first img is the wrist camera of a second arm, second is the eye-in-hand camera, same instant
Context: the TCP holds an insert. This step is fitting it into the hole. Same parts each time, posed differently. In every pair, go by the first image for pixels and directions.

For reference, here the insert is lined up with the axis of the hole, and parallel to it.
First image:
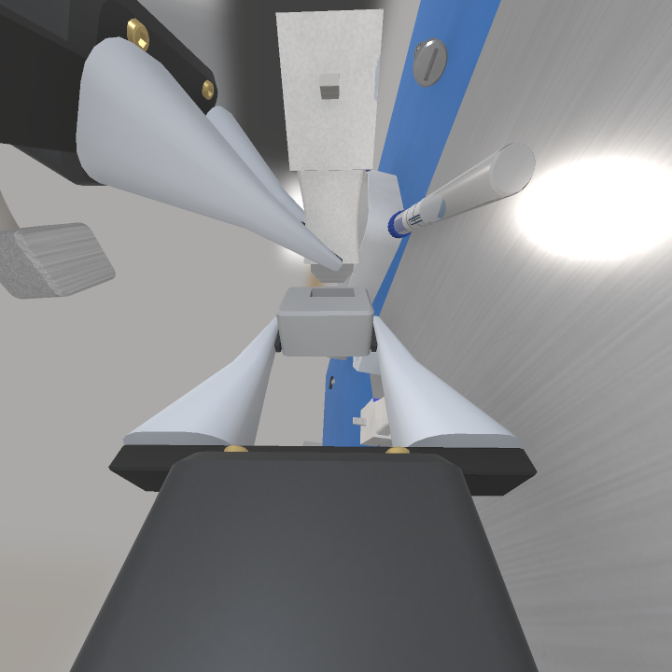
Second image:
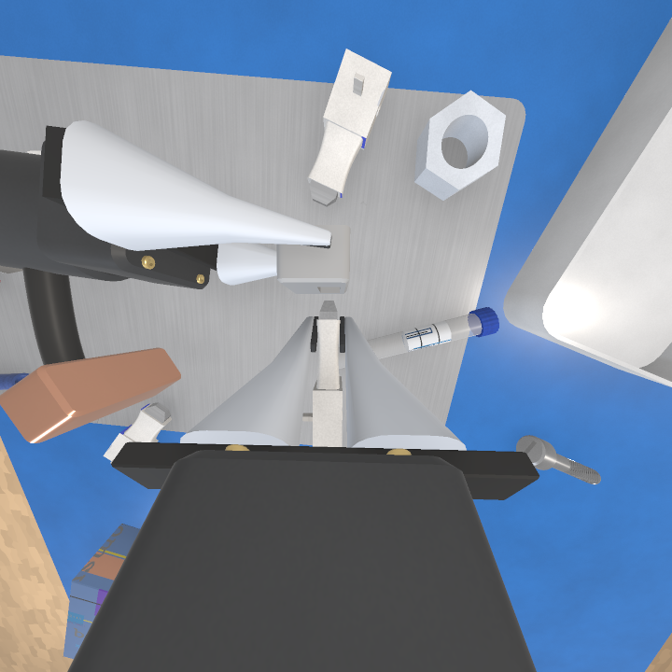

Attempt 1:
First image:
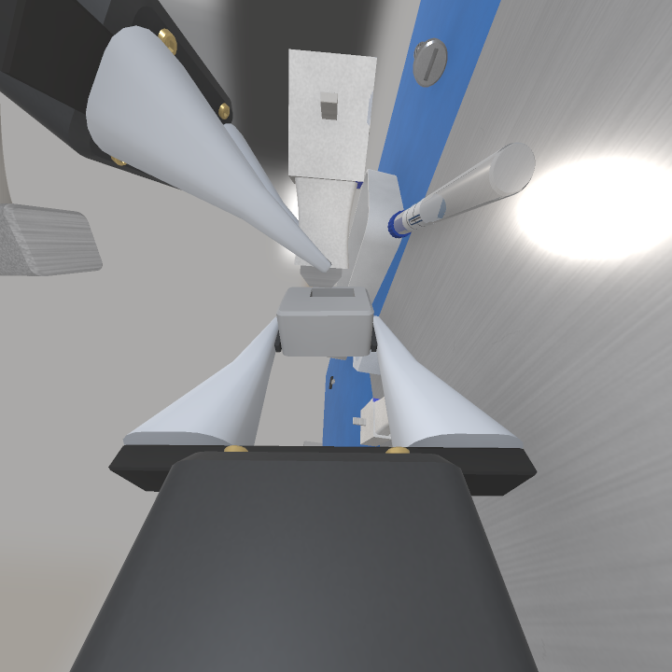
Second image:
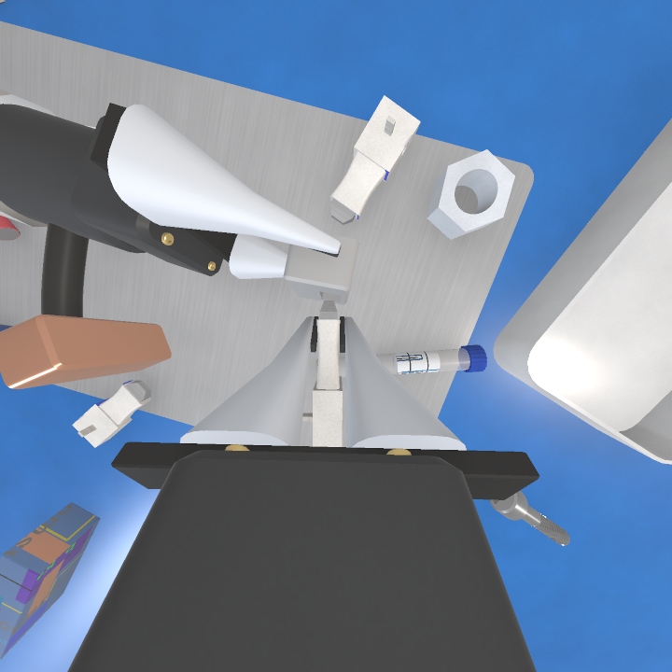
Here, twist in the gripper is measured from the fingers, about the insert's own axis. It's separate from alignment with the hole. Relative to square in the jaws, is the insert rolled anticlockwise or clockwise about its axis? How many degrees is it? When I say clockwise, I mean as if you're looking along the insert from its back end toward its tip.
0°
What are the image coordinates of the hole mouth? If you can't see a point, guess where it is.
[332, 292]
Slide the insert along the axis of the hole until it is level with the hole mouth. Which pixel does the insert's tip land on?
[320, 292]
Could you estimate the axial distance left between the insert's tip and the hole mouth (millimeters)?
2.8

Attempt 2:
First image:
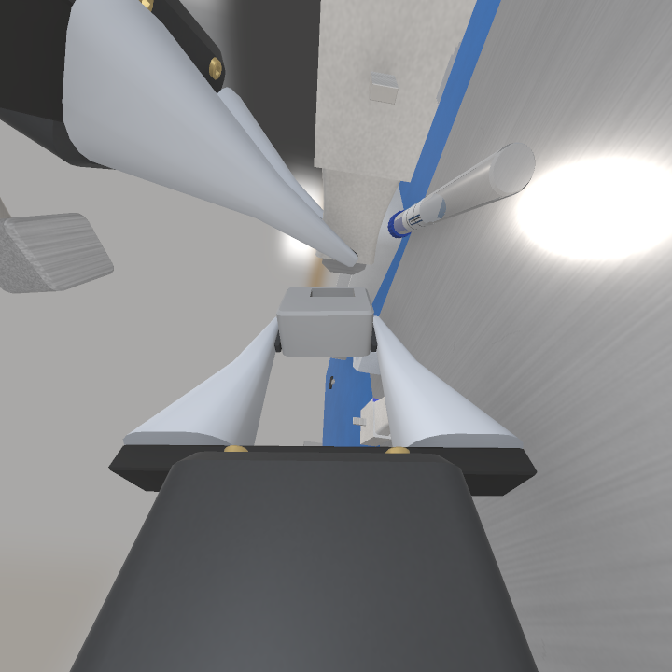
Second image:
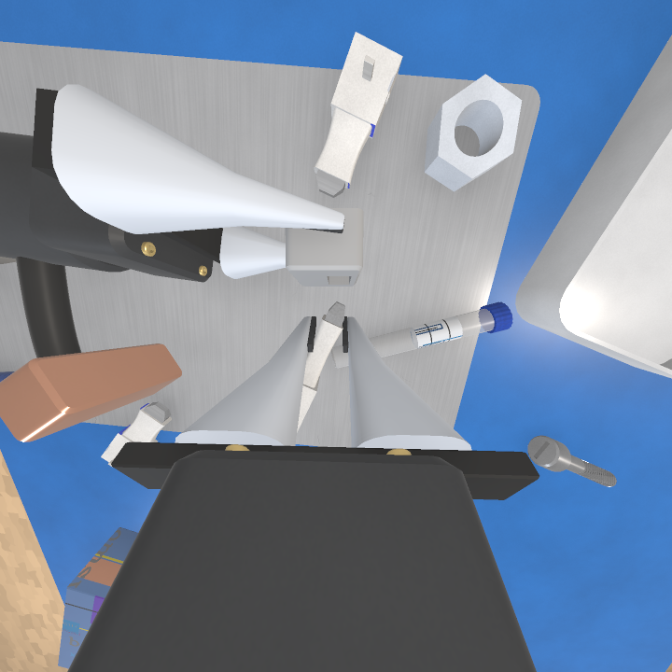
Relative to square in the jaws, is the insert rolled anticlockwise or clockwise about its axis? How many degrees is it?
0°
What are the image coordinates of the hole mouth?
[332, 292]
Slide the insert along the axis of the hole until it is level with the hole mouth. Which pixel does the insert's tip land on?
[341, 291]
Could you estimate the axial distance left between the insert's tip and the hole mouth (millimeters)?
9.7

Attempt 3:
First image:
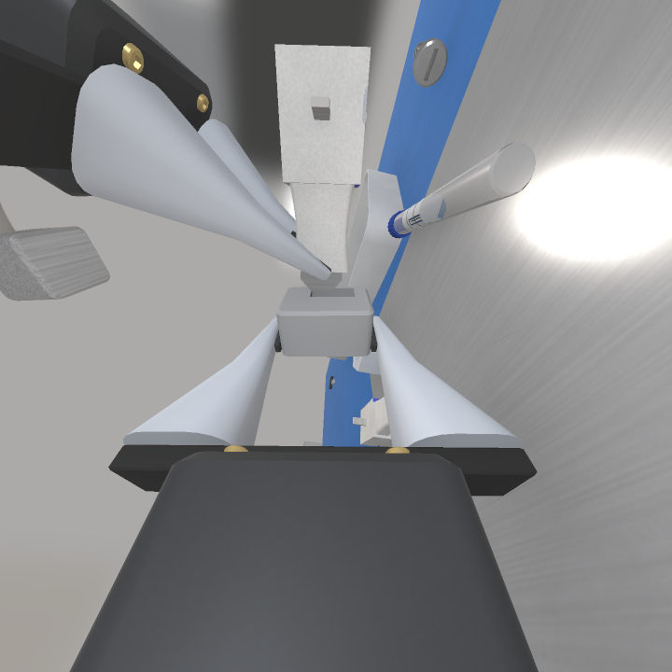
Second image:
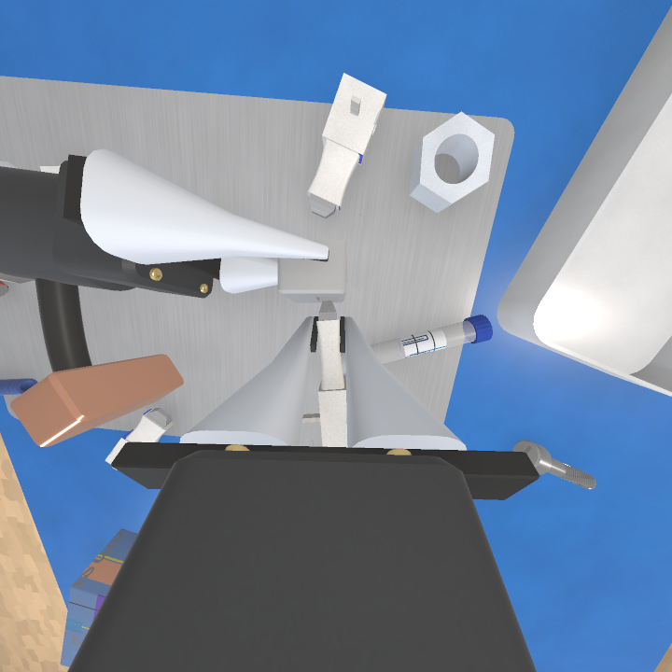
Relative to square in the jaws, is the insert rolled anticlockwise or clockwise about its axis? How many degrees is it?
0°
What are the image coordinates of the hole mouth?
[332, 292]
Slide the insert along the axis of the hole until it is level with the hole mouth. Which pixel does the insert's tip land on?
[321, 292]
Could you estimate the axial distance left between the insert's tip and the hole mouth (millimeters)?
1.4

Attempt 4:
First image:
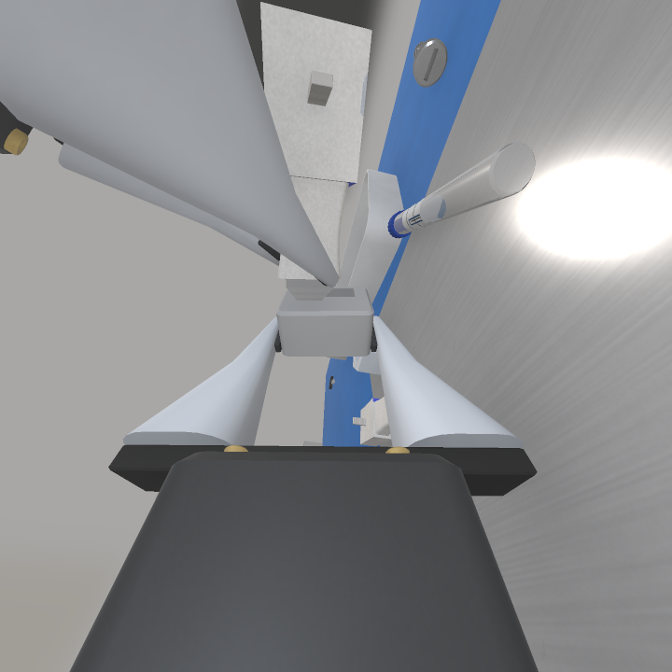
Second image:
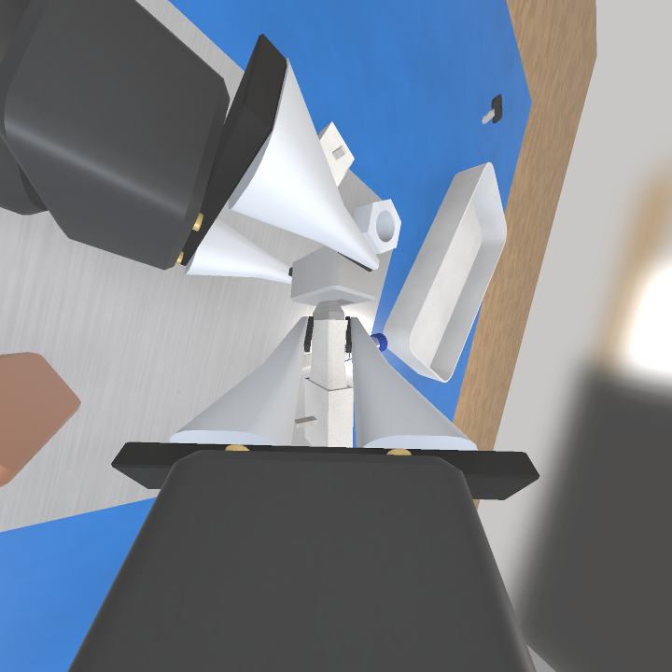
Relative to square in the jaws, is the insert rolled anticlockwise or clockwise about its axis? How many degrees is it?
30° clockwise
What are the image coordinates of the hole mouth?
[332, 292]
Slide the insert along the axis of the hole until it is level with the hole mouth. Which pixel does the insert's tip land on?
[309, 305]
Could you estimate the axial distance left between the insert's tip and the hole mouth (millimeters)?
2.7
